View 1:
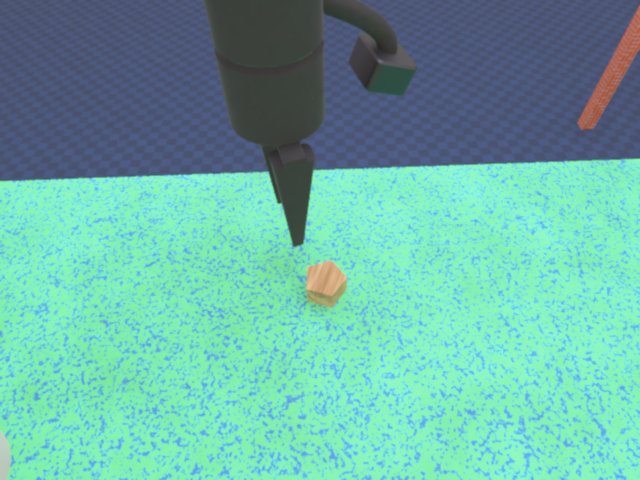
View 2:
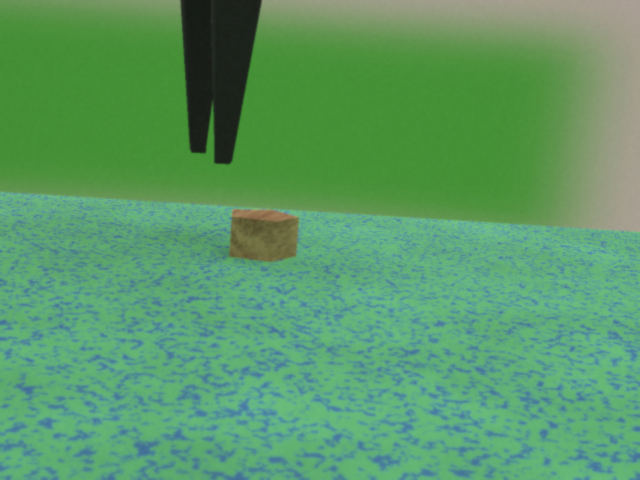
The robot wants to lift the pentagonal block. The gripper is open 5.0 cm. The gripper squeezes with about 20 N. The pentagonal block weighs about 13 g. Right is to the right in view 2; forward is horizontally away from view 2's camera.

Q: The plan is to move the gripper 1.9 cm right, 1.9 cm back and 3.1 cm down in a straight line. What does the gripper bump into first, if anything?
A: The pentagonal block
